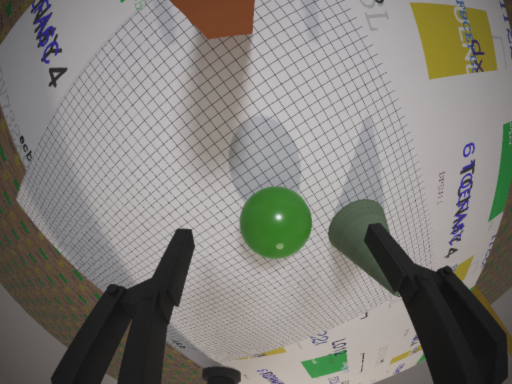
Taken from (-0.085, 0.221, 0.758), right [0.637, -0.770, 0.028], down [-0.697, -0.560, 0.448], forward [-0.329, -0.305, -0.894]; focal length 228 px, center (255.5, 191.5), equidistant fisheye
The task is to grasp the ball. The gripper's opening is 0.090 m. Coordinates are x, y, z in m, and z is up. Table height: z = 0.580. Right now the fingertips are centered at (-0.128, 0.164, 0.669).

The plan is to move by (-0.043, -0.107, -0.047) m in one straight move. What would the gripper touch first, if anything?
The cone

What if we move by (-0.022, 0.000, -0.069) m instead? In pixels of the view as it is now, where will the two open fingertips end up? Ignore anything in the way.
(197, 200) and (309, 199)

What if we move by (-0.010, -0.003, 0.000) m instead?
(189, 252) and (355, 246)
